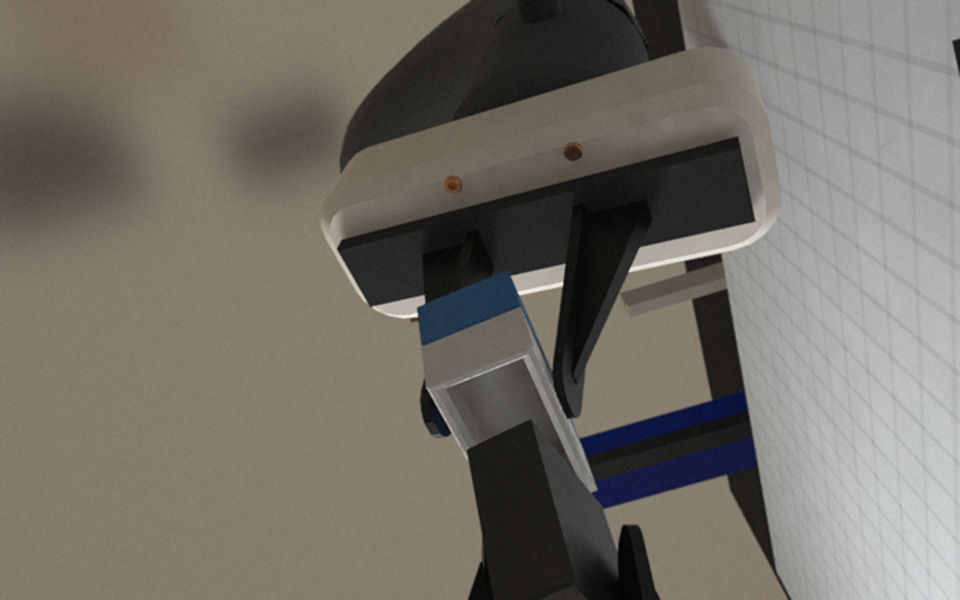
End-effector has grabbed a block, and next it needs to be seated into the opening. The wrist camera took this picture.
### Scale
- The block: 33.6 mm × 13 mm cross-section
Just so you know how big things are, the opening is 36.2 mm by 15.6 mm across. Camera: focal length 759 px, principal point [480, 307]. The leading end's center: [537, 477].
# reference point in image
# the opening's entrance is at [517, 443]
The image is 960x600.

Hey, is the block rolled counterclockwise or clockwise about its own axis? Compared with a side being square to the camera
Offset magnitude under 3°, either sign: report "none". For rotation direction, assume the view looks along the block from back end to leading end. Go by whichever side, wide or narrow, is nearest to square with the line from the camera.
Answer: Counterclockwise

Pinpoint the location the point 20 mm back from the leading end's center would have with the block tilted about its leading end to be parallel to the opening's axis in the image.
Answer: [561, 562]

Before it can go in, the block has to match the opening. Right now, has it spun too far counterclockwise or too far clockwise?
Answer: counterclockwise

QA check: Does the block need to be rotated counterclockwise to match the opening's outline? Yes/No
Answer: No

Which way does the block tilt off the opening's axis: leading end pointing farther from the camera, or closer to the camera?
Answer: Closer

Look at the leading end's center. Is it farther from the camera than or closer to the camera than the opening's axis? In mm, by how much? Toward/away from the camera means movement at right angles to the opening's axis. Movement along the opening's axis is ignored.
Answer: Farther, 2.5 mm

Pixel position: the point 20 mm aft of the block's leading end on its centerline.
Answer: [563, 572]

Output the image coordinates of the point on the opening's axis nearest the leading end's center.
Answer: [524, 471]

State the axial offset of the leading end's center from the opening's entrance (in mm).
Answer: 7.7 mm

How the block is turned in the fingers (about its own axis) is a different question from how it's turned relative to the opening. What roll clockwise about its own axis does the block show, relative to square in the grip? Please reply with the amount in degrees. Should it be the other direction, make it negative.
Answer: -31

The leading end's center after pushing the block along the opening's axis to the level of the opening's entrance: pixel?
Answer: [530, 449]
